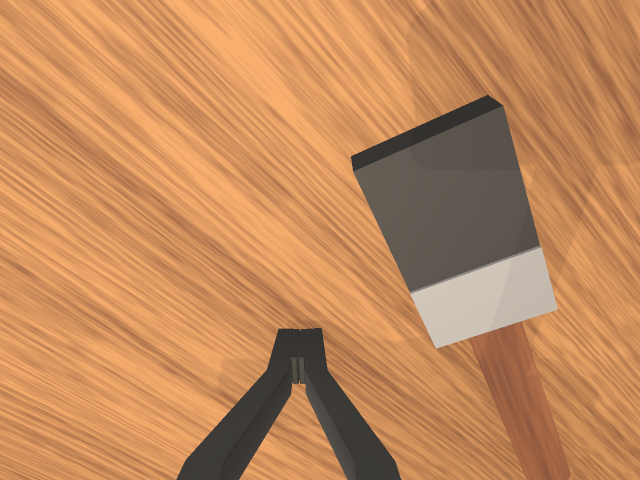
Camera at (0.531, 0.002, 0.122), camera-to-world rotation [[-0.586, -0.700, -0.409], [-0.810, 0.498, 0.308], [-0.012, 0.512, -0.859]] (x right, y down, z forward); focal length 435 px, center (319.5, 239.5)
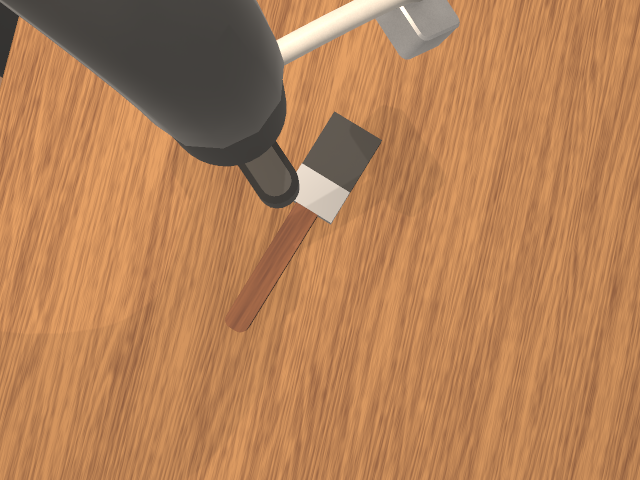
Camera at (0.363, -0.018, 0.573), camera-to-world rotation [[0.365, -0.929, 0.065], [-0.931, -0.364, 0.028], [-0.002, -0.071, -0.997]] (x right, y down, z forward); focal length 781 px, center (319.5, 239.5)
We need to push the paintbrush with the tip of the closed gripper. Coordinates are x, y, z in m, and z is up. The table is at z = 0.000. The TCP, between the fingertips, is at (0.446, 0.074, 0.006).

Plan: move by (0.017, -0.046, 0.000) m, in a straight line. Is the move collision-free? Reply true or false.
false

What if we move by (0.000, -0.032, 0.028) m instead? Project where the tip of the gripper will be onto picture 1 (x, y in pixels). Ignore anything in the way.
(387, 363)
